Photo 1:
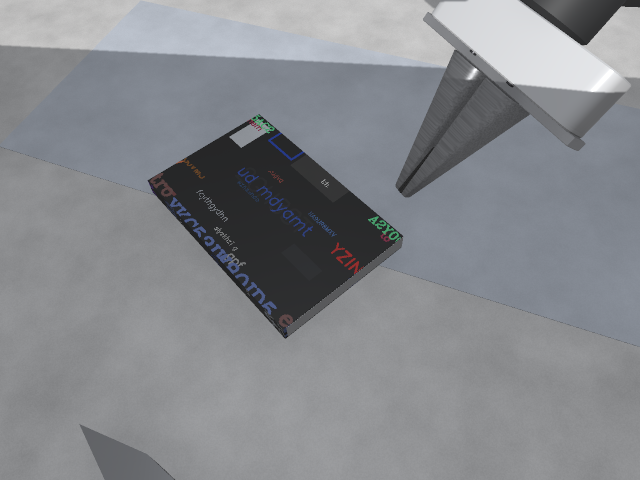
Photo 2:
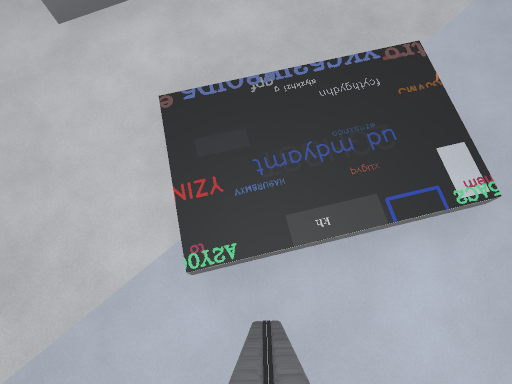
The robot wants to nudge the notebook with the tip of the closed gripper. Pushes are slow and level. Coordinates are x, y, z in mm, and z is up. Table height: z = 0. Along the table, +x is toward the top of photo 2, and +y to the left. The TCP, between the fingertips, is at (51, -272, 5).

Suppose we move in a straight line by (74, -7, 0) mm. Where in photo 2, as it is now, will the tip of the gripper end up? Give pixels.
(277, 171)

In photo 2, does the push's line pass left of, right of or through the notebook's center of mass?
Left of it

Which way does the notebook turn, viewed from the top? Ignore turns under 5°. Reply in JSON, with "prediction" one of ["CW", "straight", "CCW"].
{"prediction": "CW"}
